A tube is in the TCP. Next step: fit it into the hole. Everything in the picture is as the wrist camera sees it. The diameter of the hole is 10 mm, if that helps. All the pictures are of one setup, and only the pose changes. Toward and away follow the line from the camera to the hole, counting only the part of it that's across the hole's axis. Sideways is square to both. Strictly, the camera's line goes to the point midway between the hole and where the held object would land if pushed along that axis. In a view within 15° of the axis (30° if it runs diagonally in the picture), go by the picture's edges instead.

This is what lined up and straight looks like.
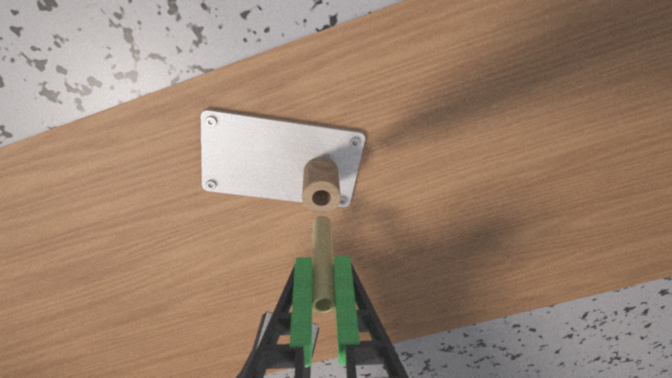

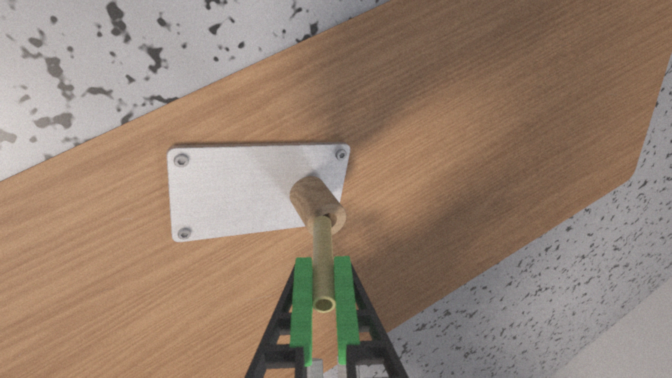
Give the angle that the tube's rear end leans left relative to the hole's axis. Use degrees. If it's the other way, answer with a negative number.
19

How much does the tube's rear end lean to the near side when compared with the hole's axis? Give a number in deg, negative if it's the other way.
11

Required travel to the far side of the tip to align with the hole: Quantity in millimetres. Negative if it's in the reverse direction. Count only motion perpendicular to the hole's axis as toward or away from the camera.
3.0
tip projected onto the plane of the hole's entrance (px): (320, 220)
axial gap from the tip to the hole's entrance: 2.0 mm

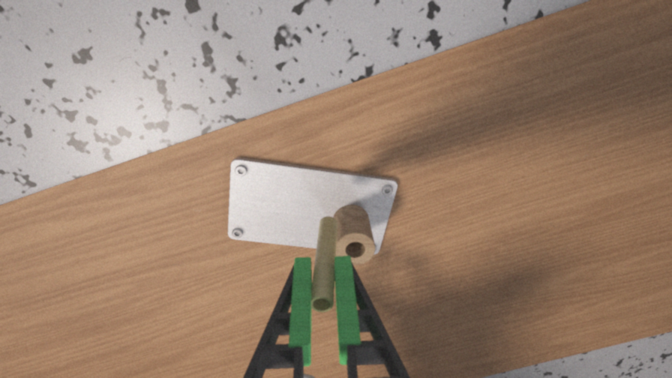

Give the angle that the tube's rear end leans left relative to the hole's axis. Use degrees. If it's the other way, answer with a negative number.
5

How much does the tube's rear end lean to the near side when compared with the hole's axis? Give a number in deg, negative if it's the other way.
-2

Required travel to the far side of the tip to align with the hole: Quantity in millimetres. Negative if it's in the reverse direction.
18.5
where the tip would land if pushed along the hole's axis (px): (328, 221)
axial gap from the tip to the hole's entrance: 2.0 mm

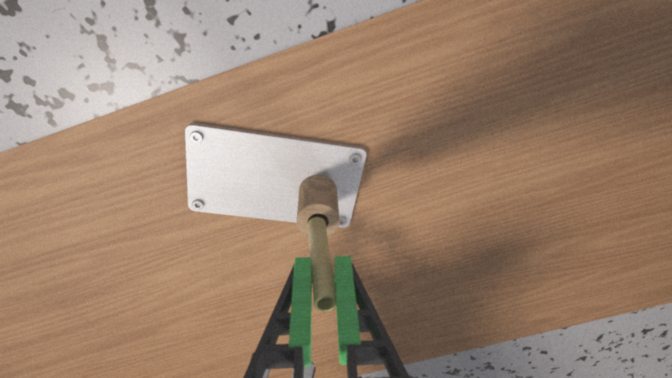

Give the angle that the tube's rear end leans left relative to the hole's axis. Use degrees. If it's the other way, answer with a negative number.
-4

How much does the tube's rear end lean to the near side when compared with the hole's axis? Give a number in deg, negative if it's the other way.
2

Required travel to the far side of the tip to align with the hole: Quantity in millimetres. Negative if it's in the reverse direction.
-1.2
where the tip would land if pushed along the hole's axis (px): (316, 224)
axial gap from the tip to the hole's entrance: 0.5 mm

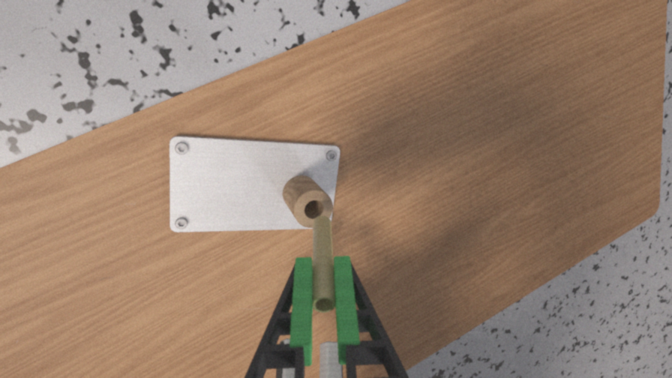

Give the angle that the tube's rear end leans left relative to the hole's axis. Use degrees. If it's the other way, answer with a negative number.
17

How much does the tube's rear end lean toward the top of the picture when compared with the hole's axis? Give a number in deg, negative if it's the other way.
-13

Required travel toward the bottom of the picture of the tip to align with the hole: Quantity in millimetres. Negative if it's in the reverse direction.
-1.9
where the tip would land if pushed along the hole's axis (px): (314, 213)
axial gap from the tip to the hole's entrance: 13.0 mm

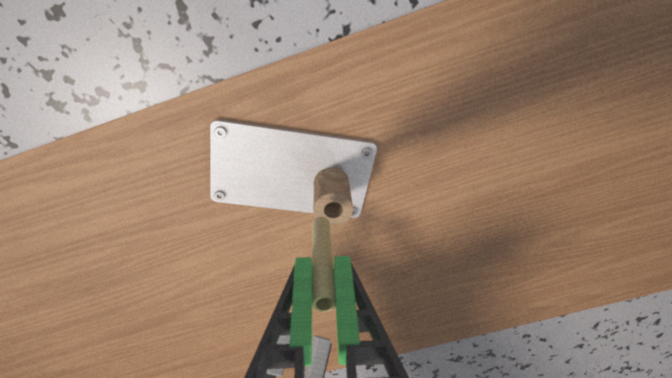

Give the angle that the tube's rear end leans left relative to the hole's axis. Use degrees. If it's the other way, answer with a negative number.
-1

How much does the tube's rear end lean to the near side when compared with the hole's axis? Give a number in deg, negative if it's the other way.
1

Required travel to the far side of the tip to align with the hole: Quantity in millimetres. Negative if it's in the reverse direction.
2.7
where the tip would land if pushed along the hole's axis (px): (320, 206)
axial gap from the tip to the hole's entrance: 14.7 mm

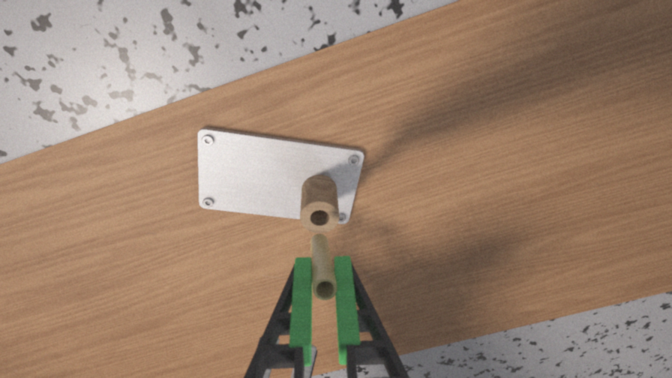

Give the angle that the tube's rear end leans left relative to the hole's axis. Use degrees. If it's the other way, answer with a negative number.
-2

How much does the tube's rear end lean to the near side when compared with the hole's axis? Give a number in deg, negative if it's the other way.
20

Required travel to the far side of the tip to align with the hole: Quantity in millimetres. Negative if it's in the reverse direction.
-2.5
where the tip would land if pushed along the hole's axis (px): (318, 222)
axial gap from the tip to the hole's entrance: 15.8 mm

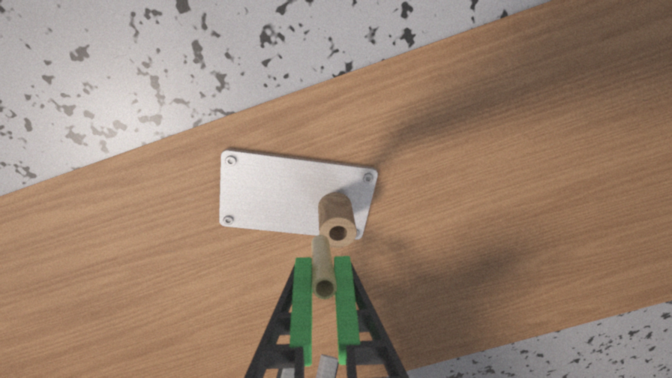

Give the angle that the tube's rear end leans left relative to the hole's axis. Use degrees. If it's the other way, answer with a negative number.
-2

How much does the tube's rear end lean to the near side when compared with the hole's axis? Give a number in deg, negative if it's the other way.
18

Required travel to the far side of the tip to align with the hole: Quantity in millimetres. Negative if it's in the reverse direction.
9.0
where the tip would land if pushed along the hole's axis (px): (319, 221)
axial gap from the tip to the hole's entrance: 19.0 mm
